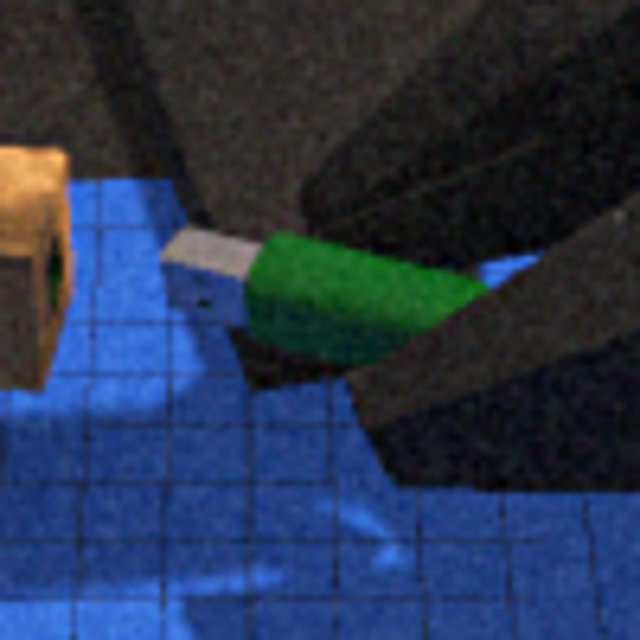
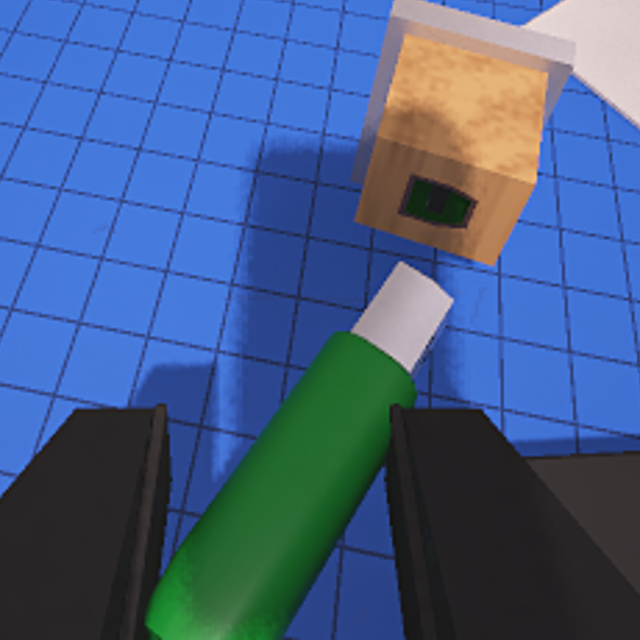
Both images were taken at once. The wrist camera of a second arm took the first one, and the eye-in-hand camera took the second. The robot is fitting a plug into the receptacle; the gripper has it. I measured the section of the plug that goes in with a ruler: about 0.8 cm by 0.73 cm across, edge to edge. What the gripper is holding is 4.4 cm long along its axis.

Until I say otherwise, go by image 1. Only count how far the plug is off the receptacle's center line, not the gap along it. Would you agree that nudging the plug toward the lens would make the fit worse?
Yes
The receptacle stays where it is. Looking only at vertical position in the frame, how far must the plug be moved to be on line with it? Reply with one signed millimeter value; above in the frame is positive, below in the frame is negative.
-2.5 mm
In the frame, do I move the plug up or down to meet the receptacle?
down
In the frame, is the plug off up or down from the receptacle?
up
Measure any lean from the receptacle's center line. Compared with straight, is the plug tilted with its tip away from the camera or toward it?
It's tilted with its tip away from the camera.
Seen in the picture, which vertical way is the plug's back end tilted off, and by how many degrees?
Down, 8°
